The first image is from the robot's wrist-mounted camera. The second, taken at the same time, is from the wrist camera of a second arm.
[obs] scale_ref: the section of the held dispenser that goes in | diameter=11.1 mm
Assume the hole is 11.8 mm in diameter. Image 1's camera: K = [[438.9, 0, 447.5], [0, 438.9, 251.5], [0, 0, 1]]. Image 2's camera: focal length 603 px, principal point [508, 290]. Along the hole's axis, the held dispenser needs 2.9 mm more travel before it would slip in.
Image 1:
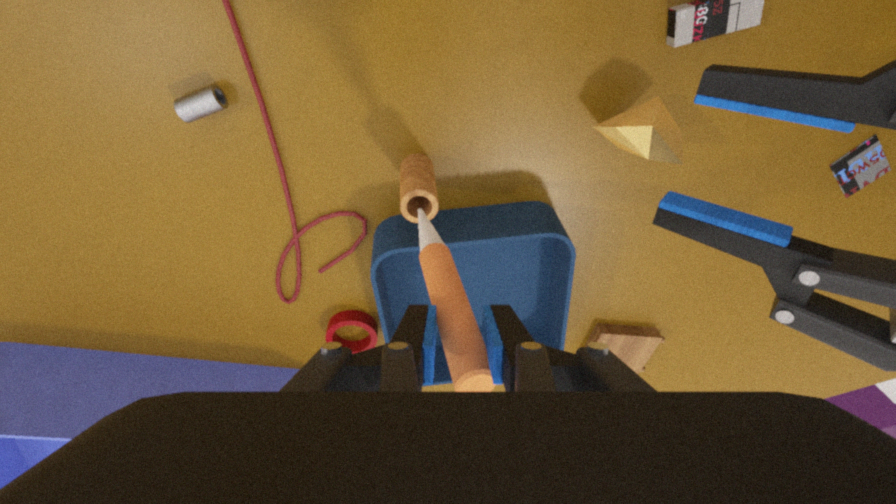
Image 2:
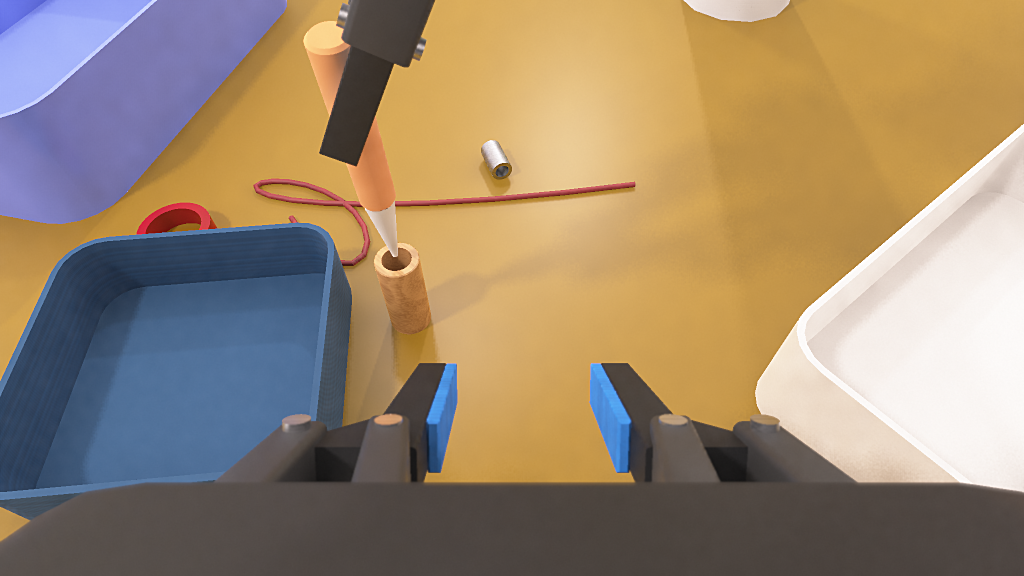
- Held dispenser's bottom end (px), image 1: [420, 210]
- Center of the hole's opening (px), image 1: [419, 207]
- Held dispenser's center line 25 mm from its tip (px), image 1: [430, 241]
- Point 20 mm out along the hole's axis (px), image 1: [420, 231]
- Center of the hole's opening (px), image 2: [396, 259]
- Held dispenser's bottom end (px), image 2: [395, 254]
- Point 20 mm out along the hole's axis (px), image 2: [387, 223]
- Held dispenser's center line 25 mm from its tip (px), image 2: [383, 215]
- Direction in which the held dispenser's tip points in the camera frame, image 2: [0.00, 0.49, 0.87]
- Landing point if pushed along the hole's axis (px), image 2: [396, 259]
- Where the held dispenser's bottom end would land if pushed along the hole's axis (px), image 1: [419, 207]
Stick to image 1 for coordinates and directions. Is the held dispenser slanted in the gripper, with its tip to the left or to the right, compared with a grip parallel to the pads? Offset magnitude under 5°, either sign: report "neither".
Left
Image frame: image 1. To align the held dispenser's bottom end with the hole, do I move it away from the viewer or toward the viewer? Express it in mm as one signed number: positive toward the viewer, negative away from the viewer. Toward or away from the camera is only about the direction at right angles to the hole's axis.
0.0
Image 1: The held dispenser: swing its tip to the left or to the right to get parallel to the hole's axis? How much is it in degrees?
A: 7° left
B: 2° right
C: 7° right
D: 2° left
C
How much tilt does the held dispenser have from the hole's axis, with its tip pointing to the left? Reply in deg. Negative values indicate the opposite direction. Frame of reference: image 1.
7
